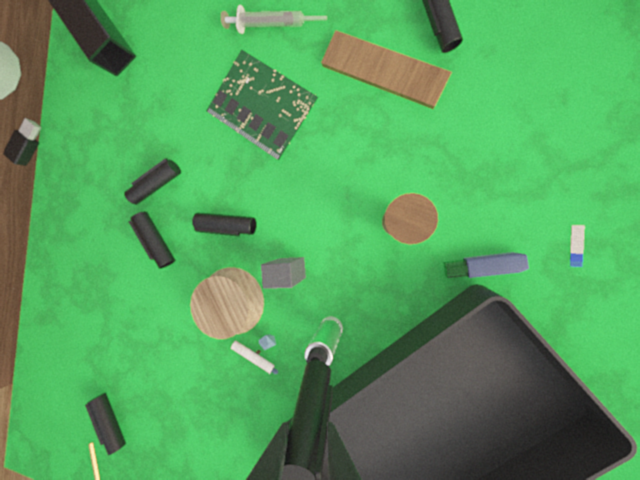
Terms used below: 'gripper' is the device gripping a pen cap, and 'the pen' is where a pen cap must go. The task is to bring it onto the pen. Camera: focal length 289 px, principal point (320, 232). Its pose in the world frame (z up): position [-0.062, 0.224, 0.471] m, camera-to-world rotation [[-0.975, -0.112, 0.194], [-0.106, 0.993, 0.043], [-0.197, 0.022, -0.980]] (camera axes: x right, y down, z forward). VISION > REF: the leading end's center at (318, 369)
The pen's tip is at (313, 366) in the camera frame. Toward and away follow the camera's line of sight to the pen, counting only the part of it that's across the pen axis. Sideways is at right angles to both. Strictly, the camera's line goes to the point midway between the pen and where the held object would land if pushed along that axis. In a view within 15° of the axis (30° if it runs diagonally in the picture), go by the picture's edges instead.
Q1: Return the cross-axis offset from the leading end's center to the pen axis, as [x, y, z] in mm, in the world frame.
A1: [4.2, 1.8, 0.0]
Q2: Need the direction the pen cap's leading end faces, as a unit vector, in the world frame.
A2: [0.06, -0.39, -0.92]
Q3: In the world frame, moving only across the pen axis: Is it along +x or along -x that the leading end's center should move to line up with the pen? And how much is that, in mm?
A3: +x, 4.2 mm
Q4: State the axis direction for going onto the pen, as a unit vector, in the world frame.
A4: [0.00, 0.00, -1.00]
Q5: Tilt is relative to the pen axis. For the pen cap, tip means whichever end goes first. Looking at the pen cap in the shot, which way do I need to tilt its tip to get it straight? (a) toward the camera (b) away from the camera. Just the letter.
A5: b
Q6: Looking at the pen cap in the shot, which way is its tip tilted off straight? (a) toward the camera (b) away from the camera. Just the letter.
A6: a
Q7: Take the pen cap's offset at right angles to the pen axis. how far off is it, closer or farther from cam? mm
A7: closer, 2.9 mm
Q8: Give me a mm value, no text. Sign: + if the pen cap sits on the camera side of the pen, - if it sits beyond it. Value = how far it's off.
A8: 2.9
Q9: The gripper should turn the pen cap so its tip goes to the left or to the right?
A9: So the tip goes to the right.
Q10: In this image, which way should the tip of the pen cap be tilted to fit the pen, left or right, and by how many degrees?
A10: Right, 10 degrees
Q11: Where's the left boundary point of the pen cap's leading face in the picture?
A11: (305, 365)
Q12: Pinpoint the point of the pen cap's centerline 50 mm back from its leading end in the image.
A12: (299, 463)
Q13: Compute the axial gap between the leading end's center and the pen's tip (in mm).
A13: 6.4 mm
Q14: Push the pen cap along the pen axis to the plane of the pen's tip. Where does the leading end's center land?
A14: (320, 364)
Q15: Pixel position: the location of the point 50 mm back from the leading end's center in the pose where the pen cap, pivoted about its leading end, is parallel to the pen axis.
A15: (294, 426)
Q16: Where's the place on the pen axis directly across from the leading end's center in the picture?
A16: (311, 371)
